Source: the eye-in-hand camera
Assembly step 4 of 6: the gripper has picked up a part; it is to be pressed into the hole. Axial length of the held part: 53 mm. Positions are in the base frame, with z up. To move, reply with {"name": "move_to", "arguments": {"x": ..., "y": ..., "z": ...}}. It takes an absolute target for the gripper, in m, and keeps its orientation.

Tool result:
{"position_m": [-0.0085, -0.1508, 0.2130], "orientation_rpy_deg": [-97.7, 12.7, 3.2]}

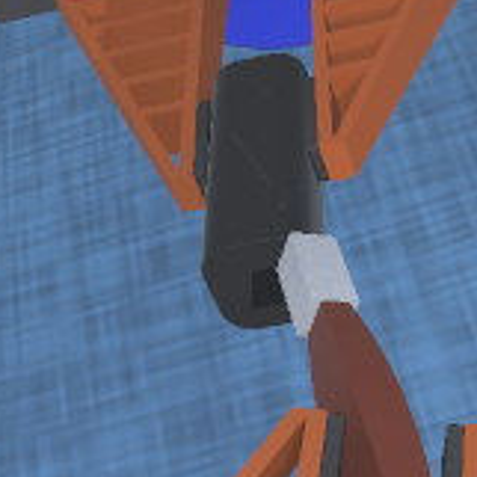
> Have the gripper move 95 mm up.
{"name": "move_to", "arguments": {"x": -0.0085, "y": -0.1508, "z": 0.3080}}
